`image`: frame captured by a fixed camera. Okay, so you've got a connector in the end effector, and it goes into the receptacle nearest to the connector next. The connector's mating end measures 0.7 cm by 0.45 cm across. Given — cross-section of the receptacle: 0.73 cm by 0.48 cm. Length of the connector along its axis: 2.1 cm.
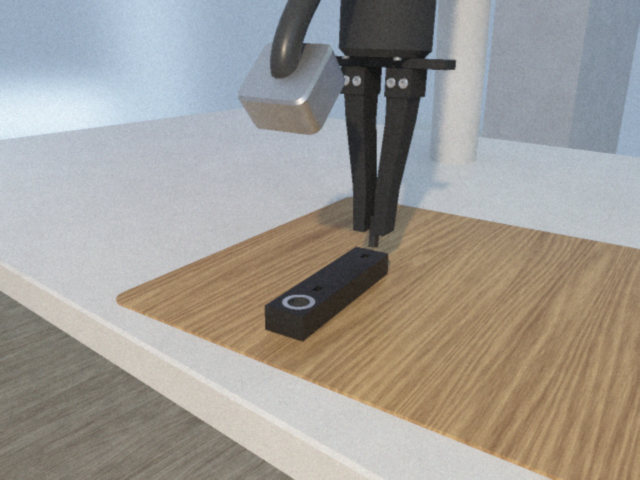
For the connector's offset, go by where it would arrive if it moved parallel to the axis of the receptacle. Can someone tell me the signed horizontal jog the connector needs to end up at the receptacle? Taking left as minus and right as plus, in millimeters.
-5 mm

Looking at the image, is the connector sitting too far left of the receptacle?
No

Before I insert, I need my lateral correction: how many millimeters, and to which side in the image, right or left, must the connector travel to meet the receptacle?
5 mm, left

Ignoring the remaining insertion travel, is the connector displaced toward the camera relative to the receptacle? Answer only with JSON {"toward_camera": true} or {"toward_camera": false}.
{"toward_camera": true}

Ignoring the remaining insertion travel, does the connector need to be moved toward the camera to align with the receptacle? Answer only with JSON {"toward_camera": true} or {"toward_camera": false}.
{"toward_camera": false}

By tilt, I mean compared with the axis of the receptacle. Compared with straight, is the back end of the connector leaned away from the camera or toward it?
Away from the camera

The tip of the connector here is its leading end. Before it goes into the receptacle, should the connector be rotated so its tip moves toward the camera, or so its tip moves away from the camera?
It should be rotated so its tip moves away from the camera.
